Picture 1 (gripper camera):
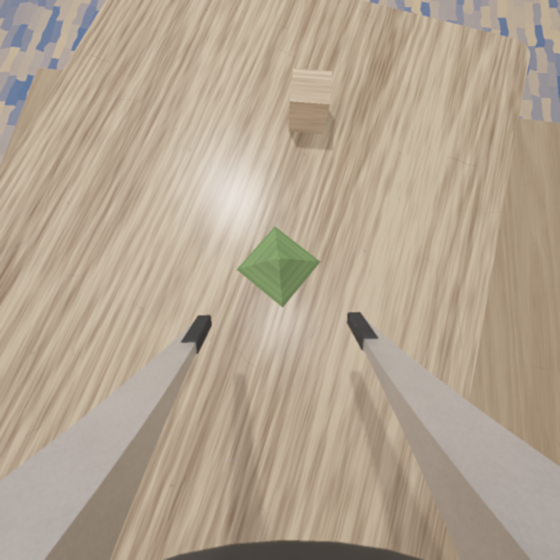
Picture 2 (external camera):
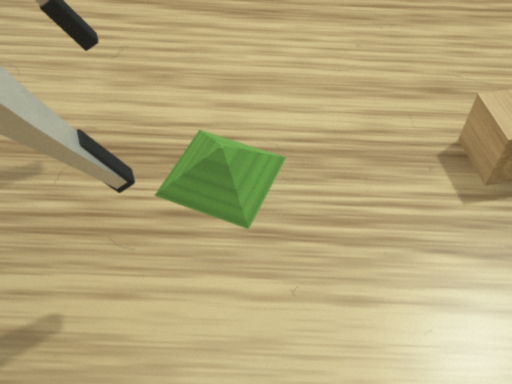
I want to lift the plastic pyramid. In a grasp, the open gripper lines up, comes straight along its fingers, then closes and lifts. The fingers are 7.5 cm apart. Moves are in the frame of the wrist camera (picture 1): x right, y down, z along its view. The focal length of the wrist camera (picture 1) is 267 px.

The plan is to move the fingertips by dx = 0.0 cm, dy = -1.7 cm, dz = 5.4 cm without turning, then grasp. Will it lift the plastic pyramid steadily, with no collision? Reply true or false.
false

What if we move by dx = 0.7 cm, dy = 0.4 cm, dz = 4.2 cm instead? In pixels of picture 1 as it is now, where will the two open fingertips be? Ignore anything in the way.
(236, 316) and (342, 314)

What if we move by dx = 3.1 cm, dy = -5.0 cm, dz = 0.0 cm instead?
(268, 229) and (402, 227)

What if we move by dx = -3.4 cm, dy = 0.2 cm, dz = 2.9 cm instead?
(172, 316) and (284, 314)

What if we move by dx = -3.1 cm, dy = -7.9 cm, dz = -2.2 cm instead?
(134, 160) and (292, 158)

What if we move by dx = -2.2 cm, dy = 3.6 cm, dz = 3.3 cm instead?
(191, 366) and (301, 364)
